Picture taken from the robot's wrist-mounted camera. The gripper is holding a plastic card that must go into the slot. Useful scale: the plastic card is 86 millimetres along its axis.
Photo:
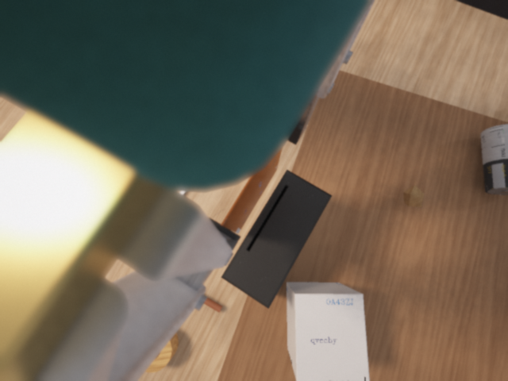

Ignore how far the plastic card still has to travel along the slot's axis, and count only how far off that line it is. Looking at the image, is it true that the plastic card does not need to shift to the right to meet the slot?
No
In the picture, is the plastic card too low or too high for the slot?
It's too high in the picture.
